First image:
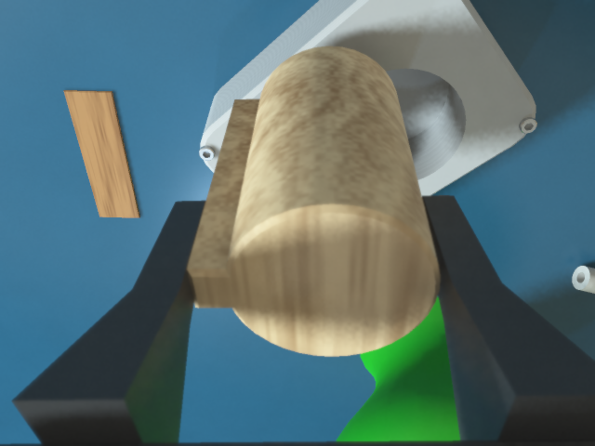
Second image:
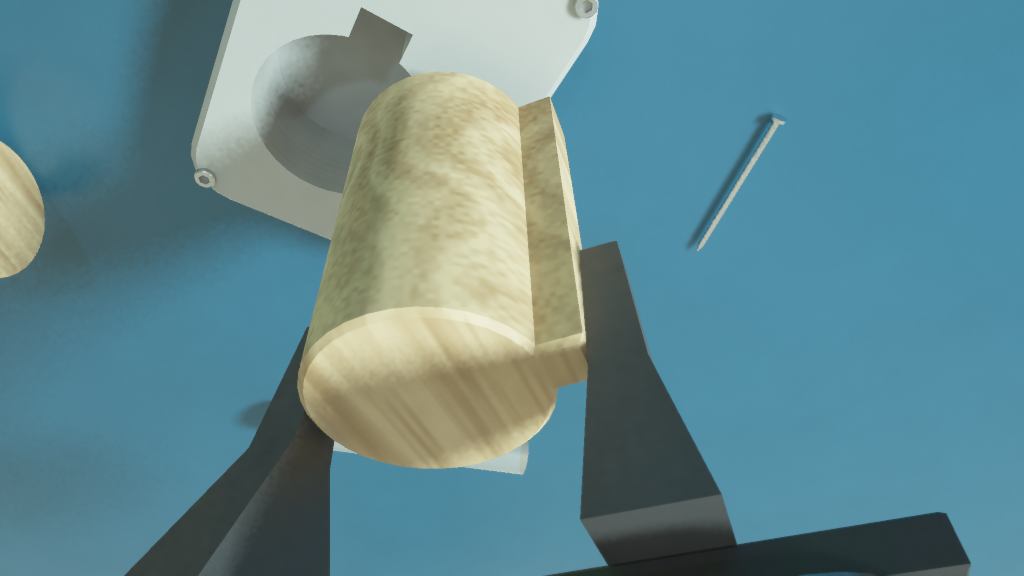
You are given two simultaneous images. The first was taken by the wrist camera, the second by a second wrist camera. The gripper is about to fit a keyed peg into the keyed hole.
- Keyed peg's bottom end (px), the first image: (328, 112)
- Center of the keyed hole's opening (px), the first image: (398, 131)
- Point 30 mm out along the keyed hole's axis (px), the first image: (412, 187)
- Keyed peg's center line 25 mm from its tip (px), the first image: (328, 159)
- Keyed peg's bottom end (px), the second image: (446, 152)
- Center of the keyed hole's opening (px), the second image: (342, 121)
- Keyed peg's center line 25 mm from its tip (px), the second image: (442, 219)
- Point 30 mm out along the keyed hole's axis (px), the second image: (316, 196)
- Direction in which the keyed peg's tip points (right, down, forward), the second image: [-0.03, -0.70, 0.71]
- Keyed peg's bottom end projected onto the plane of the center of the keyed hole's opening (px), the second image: (449, 133)
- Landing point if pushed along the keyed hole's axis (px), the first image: (327, 99)
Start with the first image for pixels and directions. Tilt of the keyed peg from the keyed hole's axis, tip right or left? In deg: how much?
1° right
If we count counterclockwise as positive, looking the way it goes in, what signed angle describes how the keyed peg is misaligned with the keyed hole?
-40°
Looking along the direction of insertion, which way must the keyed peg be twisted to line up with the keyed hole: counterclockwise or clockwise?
counterclockwise
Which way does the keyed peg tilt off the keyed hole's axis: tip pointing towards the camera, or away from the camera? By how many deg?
1° away
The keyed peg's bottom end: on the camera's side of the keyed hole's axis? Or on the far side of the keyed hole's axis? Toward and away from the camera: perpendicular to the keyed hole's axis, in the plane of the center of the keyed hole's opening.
Camera's side
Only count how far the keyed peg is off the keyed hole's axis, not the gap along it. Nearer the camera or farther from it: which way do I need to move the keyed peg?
Farther from it.
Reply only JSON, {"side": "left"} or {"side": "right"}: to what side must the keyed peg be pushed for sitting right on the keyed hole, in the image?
{"side": "right"}
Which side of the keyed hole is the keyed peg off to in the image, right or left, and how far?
Left, 20 mm
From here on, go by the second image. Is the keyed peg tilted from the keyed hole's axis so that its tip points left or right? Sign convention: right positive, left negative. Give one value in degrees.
-2
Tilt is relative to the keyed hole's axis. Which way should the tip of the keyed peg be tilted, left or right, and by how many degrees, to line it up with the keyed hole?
Right, 2 degrees
